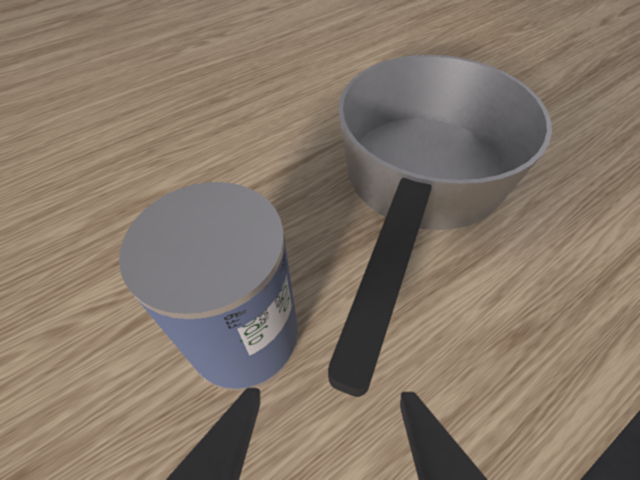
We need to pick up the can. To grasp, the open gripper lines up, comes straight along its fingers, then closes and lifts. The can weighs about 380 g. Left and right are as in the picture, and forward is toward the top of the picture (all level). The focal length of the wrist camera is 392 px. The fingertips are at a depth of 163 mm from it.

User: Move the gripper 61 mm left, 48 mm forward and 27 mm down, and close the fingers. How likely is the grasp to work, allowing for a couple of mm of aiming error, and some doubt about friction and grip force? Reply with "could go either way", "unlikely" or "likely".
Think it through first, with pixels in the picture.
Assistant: Open fingertips: (164, 318) and (269, 320)
Their height above the table: 57 mm
Way in: a finger hits the can at (265, 328).
Answer: unlikely
